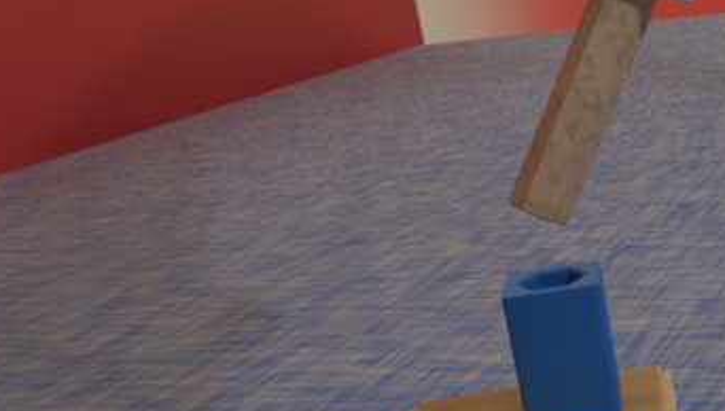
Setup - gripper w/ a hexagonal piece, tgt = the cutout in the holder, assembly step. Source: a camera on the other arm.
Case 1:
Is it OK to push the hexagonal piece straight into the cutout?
Not yet. Swing the hexagonal piece's tail end 32° to the left and 8° toward the viewer, pivoting on its tip. Shift the hexagonal piece 1.6 mm away from the viewer. Then slide it straight in.

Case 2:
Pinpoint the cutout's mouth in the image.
(551, 278)

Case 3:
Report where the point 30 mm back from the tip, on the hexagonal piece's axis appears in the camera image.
(608, 35)

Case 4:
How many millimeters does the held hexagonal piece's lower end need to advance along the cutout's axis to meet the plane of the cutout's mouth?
11.1 mm

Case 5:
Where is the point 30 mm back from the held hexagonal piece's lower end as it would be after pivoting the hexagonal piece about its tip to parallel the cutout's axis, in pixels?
(502, 21)

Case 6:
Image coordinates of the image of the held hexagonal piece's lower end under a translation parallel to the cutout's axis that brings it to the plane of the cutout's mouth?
(549, 281)
